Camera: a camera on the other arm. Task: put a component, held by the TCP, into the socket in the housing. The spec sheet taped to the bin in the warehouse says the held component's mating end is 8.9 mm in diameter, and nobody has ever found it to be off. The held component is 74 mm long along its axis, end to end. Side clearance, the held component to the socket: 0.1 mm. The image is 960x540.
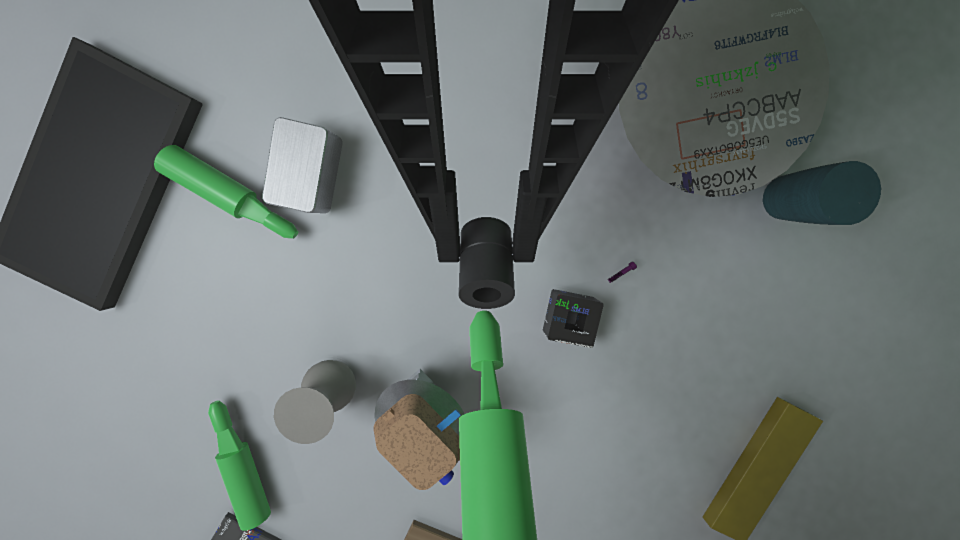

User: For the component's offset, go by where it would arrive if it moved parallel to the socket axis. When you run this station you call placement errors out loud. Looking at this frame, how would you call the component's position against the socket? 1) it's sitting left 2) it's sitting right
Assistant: 1
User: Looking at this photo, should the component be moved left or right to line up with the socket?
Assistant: It should be moved right.
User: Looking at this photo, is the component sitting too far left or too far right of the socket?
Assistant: It's sitting too far left.
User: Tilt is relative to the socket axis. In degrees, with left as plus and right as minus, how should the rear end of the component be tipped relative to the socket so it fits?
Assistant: +3°
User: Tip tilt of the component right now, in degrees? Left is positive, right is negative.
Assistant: +3°
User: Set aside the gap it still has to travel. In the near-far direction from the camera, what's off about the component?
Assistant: It's too near the camera.
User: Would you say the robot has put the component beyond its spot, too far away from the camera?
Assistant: No
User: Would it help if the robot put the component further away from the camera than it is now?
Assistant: Yes
